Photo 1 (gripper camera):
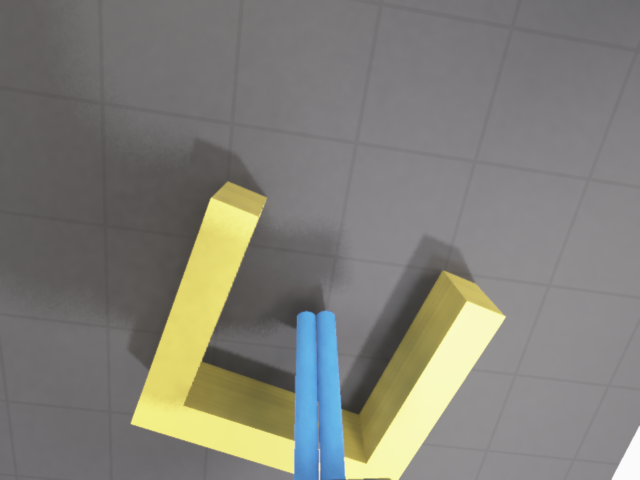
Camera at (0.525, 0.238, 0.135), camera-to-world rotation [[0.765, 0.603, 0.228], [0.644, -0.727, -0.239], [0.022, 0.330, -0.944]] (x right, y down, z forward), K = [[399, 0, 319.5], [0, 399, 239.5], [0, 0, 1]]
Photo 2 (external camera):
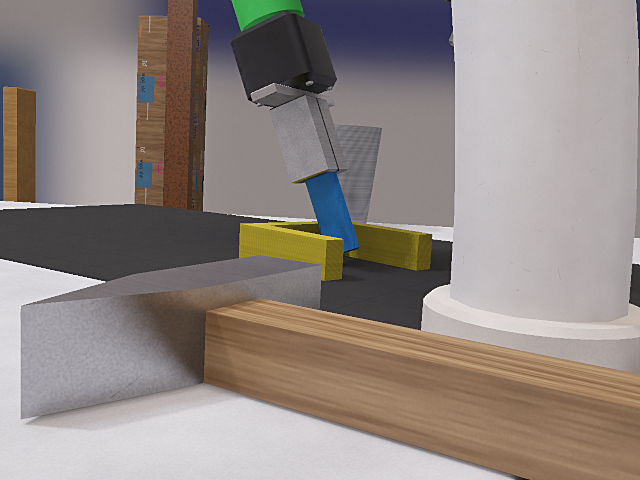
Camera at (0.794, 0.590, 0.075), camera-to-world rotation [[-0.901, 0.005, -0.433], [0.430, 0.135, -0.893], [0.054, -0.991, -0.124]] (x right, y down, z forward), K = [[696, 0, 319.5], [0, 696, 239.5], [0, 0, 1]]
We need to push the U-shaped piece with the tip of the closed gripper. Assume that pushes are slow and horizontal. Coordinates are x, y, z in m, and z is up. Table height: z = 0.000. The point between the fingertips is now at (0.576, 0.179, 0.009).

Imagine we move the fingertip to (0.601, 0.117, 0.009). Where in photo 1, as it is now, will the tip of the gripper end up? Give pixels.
(266, 462)

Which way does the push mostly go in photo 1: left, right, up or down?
down

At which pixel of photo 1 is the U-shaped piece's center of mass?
(299, 372)

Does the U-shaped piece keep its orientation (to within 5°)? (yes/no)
yes
